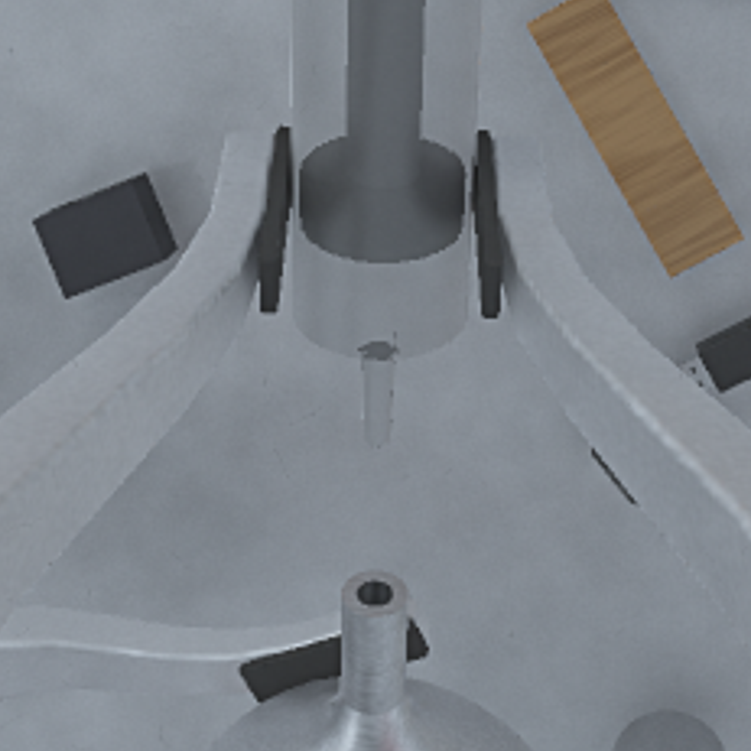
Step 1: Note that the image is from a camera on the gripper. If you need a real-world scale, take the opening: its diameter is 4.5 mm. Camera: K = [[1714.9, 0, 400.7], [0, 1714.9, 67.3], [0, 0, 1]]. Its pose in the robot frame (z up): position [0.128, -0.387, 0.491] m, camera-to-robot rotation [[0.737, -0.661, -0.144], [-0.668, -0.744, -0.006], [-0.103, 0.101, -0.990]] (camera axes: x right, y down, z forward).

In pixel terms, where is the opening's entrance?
(374, 593)
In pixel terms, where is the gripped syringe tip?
(377, 437)
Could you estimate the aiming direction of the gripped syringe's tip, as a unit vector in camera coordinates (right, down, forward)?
[-0.02, 0.90, 0.43]
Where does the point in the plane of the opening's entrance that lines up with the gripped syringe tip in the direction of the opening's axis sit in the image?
(373, 597)
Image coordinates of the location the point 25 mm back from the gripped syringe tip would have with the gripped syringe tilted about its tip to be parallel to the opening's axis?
(381, 250)
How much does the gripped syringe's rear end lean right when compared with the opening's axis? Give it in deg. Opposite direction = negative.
0
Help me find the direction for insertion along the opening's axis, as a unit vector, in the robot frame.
[-0.68, -0.66, -0.33]
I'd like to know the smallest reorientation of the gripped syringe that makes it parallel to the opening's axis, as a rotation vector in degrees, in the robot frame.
[0, 0, 0]
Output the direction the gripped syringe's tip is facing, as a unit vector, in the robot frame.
[-0.68, -0.66, -0.33]
